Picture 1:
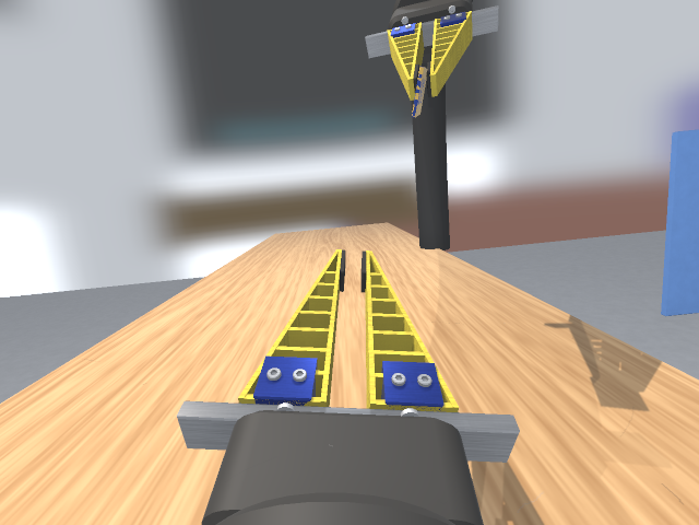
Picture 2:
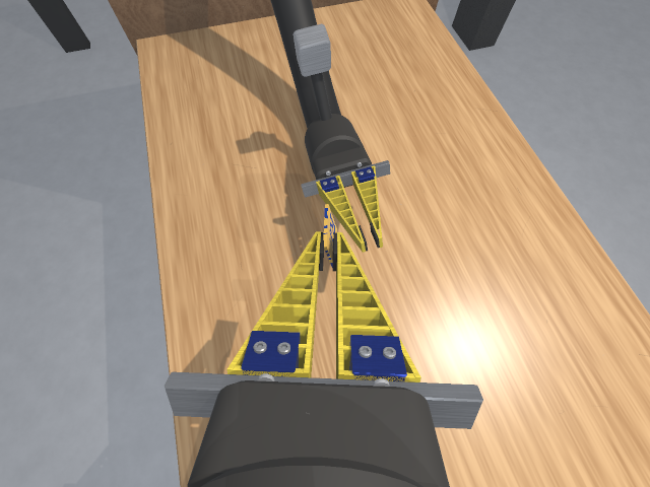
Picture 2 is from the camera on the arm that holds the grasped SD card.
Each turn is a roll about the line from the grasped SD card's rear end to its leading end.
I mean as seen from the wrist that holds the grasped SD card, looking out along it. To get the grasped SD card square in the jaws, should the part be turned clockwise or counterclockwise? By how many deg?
15.3° clockwise
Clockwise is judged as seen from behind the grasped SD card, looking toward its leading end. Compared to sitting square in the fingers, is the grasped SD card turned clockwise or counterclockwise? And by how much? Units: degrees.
15.3° counterclockwise
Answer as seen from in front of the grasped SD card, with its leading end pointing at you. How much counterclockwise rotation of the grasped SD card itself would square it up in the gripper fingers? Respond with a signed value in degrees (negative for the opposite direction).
15.3
